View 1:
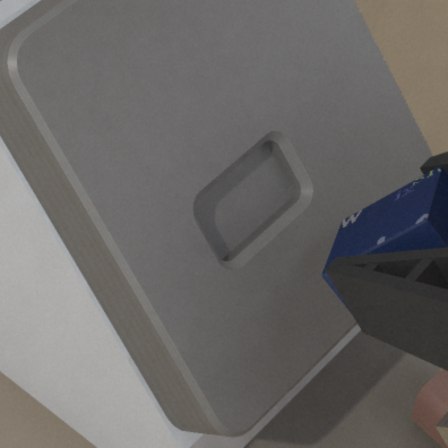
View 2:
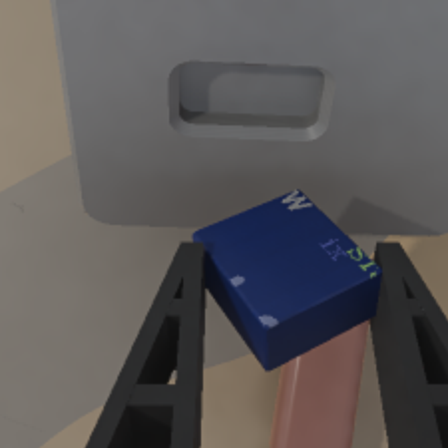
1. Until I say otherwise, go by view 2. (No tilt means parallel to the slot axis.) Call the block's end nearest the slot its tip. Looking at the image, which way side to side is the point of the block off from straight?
Left
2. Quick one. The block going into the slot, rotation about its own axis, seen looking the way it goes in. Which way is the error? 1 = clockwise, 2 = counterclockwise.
2
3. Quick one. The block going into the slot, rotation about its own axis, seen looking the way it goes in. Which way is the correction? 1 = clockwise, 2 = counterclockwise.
1
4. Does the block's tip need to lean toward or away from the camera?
It needs to lean toward the camera.
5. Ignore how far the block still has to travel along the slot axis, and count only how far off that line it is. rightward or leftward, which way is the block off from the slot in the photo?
leftward
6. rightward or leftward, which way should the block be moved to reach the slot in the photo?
rightward
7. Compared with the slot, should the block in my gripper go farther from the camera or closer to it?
It should go closer to the camera.
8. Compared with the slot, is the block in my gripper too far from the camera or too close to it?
It's too far from the camera.
